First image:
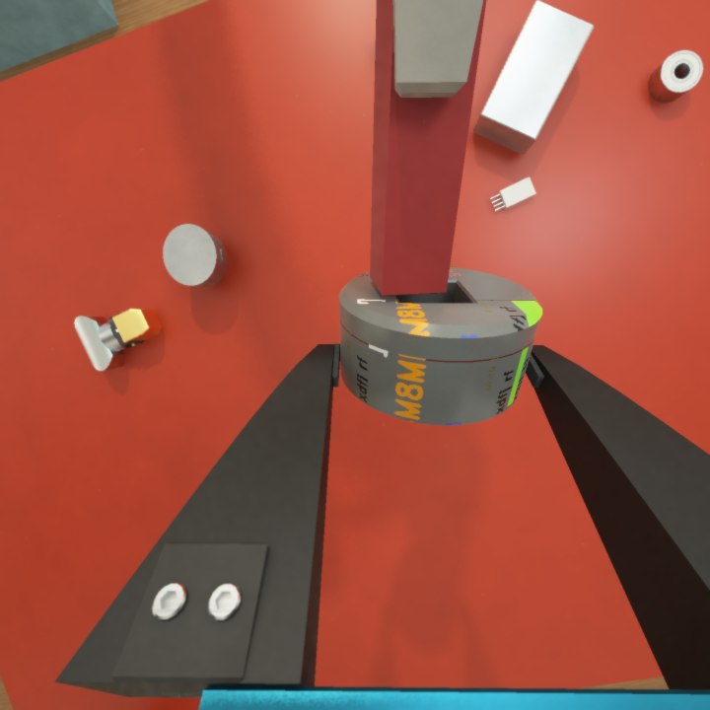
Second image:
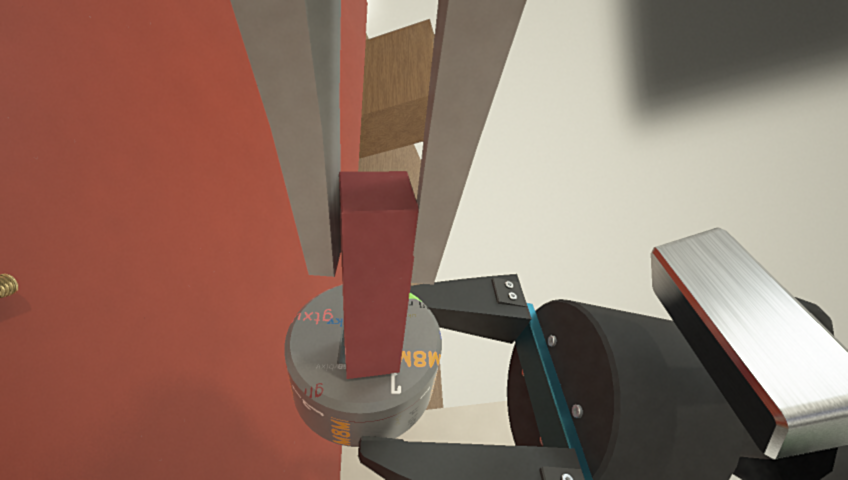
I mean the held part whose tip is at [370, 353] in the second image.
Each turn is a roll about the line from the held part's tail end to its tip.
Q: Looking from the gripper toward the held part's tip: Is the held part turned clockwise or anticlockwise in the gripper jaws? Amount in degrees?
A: 12 degrees anticlockwise
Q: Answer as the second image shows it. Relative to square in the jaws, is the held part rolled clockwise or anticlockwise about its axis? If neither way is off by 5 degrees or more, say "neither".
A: anticlockwise
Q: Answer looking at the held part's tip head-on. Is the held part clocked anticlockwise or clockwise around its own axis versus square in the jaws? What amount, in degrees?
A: 12 degrees clockwise
